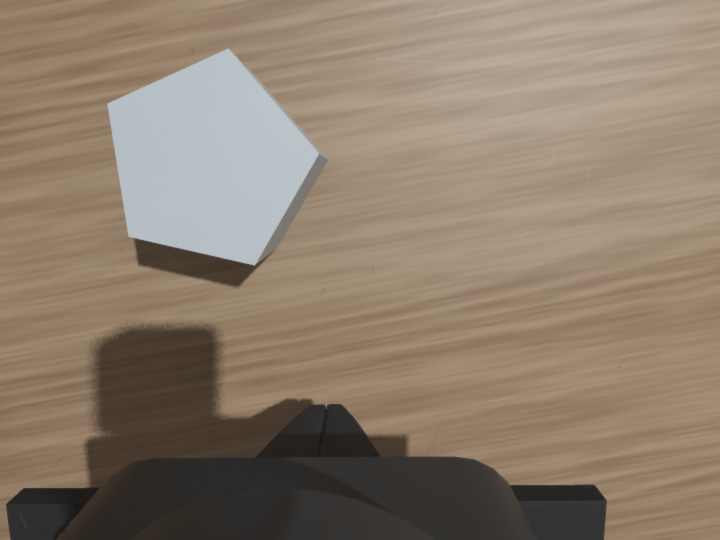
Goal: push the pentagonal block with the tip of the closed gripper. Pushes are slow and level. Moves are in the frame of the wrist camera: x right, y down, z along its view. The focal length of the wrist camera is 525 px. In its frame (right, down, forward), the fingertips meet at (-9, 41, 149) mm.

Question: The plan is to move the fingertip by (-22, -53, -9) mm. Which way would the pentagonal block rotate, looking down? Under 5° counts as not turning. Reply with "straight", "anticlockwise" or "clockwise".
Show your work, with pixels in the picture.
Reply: The push goes from (326, 414) to (241, 226).
In the picture, it goes mostly up.
The center of mass is at (226, 165). Projected to the push's height, it's at (212, 164).
The push's line passes through the center of mass.
Pushing up, through the center of mass, slides it with almost no turn.
Answer: straight

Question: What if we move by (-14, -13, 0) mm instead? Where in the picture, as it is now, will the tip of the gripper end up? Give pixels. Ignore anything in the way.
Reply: (275, 368)

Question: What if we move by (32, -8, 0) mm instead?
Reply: (440, 386)

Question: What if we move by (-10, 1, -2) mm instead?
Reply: (289, 419)

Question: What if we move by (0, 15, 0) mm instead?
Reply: (326, 468)

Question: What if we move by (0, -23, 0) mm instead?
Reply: (326, 332)

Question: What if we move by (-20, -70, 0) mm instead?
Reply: (254, 168)

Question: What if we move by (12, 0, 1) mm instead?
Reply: (369, 413)
